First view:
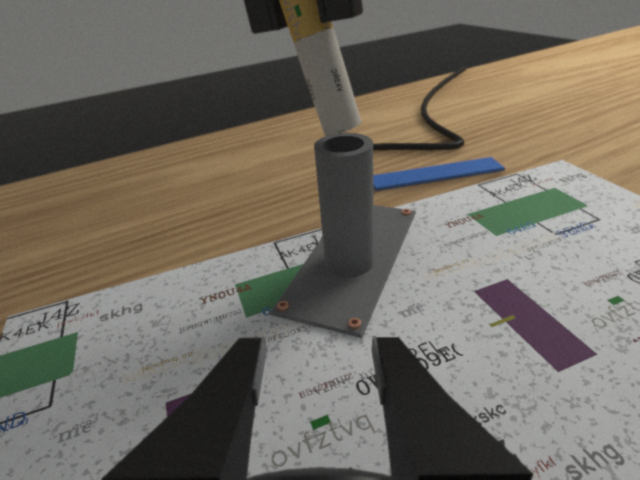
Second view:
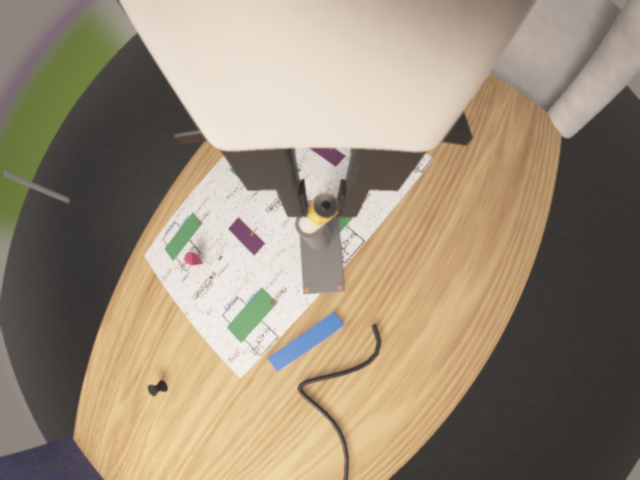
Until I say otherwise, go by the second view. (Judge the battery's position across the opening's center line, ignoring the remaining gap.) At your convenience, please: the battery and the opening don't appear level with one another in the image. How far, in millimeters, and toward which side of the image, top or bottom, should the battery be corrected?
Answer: Toward the top, 1.9 mm
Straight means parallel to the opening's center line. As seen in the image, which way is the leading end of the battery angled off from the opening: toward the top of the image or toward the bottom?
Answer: top
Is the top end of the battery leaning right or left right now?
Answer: Right
